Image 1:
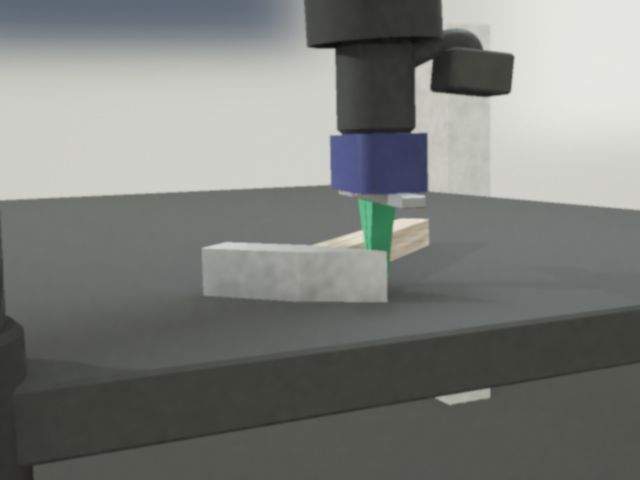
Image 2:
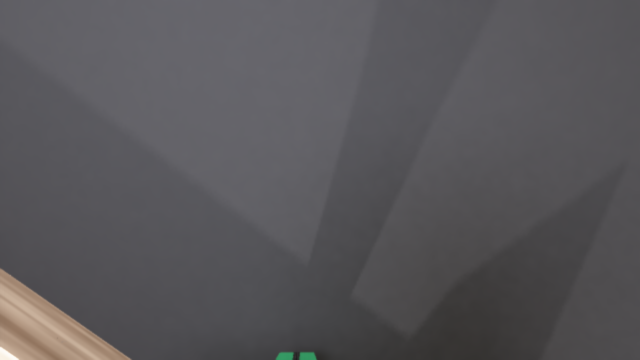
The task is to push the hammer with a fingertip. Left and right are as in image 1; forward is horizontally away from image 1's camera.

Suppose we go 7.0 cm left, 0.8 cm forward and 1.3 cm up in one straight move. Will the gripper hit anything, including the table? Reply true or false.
true
